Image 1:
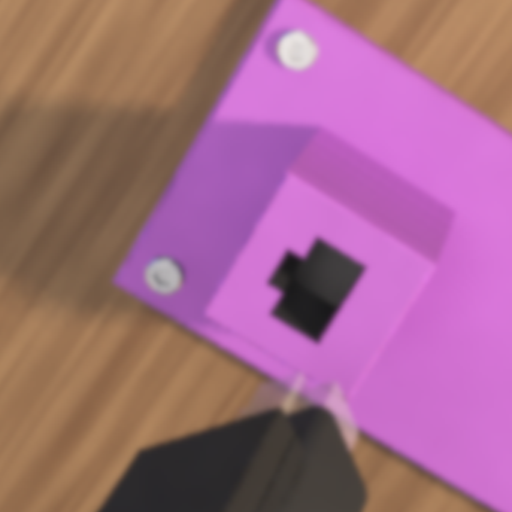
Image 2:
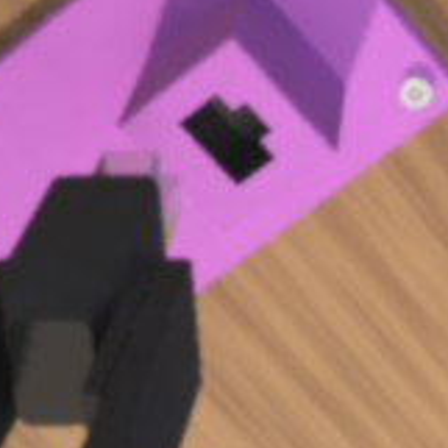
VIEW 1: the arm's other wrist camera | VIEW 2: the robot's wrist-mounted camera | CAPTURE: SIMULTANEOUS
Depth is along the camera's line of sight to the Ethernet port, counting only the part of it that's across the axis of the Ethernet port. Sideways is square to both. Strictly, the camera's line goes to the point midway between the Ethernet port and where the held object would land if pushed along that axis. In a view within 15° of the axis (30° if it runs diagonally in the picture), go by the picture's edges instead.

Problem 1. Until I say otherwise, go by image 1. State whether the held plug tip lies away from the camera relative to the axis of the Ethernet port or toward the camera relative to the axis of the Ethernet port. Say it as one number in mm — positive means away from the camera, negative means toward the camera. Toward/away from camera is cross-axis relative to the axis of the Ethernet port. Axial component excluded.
7.3

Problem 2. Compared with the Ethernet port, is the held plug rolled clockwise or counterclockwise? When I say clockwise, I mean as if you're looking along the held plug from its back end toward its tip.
clockwise

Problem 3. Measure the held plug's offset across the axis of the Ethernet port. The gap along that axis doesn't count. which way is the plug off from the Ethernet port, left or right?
right

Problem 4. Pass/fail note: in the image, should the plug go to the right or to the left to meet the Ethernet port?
To the left

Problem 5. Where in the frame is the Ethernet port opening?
[317, 290]

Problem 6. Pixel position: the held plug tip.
[300, 419]

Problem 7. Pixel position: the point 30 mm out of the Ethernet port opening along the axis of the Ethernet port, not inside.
[269, 375]

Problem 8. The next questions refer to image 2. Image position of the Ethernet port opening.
[227, 140]

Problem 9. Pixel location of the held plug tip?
[136, 192]

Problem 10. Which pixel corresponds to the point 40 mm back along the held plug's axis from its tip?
[64, 352]

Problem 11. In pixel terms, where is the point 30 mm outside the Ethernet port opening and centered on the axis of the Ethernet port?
[198, 241]

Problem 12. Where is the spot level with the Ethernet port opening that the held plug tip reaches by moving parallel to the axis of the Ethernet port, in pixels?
[161, 128]

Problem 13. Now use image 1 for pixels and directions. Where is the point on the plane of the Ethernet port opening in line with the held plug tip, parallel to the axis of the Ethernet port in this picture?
[330, 359]
